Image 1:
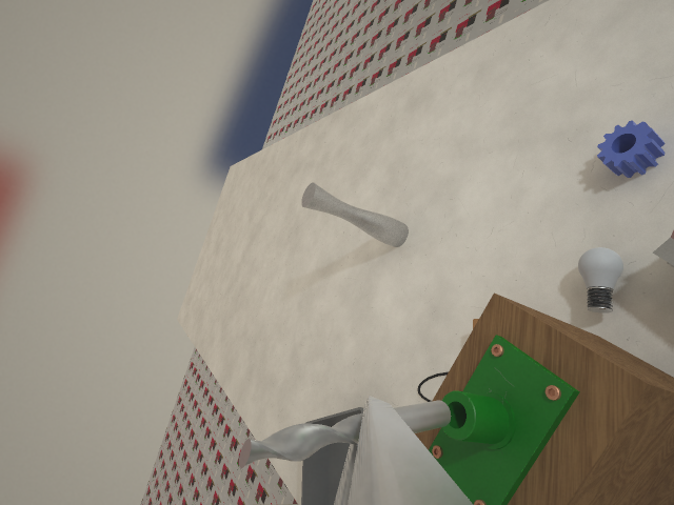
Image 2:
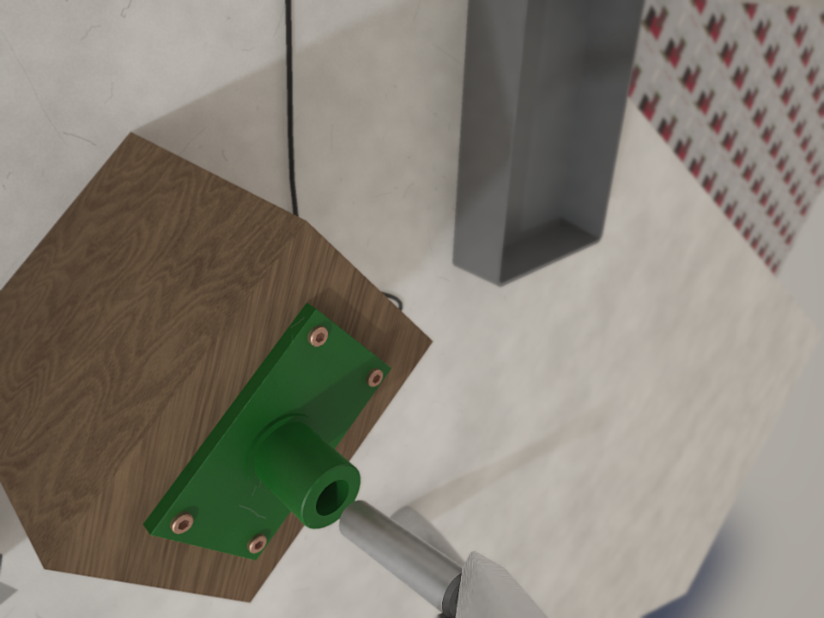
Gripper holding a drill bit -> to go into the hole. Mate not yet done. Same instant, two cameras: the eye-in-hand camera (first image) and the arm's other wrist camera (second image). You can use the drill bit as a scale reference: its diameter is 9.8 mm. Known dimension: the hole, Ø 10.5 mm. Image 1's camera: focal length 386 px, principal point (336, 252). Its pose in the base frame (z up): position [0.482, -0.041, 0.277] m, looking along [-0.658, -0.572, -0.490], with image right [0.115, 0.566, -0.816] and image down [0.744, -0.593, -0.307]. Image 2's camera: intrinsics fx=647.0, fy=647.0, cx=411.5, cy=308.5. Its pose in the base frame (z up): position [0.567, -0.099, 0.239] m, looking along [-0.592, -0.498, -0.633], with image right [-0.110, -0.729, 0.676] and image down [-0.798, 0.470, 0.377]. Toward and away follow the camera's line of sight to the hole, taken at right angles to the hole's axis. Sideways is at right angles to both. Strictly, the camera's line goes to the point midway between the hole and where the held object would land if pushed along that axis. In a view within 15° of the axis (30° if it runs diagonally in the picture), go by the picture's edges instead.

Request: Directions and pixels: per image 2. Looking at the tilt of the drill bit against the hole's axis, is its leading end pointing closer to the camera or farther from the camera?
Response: farther
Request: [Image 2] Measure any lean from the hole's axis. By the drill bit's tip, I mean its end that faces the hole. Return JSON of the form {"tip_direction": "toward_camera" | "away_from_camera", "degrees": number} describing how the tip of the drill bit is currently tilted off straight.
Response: {"tip_direction": "away_from_camera", "degrees": 12}
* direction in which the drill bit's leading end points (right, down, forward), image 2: [-0.65, -0.19, 0.74]
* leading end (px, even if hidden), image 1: (442, 413)
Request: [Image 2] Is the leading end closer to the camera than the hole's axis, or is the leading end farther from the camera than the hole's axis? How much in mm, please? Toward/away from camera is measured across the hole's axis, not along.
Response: 0 mm
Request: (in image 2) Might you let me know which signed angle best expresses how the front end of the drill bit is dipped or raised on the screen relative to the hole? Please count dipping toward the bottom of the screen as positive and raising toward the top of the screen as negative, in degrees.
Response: +5°
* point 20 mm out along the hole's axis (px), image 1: (421, 409)
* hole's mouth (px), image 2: (332, 497)
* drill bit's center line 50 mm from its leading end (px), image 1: (346, 432)
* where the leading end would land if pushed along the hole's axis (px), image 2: (332, 497)
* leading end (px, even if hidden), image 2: (353, 517)
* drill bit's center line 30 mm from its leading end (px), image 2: (435, 577)
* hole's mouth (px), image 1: (455, 414)
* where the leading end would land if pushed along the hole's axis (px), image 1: (456, 415)
